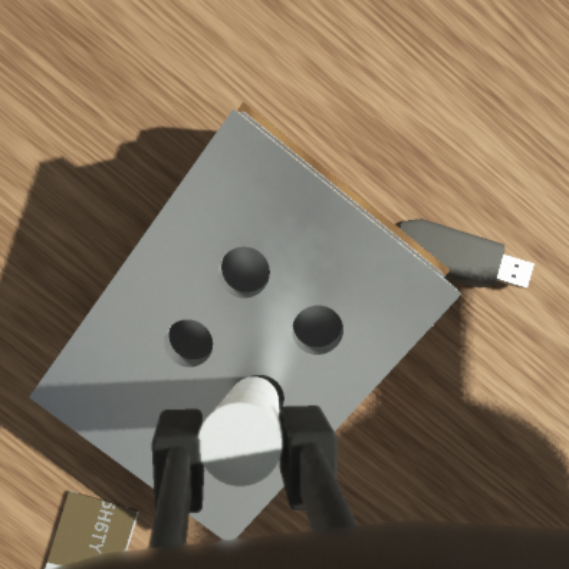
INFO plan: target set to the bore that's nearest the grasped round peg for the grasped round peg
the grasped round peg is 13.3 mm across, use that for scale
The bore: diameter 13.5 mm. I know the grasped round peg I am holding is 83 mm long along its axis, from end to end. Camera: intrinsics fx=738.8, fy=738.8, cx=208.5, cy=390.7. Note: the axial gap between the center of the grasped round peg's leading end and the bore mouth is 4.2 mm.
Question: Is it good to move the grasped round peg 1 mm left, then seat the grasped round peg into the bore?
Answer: Not yet. That move goes the wrong way. Swing the grasped round peg's tail end 16° away from the camera, pivoting on its leading end. Move the grasped round peg 1 mm right. Then push it straight in.
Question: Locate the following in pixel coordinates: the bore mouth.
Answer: (259, 397)
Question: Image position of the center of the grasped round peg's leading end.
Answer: (253, 401)
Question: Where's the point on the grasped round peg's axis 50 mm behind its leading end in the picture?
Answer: (247, 421)
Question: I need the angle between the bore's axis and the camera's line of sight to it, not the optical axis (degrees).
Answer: 20°
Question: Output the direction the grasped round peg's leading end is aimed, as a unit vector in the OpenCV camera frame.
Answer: [0.09, -0.07, 0.99]
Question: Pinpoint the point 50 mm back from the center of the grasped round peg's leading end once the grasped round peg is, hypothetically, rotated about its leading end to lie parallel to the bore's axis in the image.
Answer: (236, 484)
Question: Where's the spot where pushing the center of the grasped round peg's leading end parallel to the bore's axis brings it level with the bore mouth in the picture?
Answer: (254, 396)
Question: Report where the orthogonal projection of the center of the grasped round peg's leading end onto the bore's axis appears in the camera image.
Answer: (258, 403)
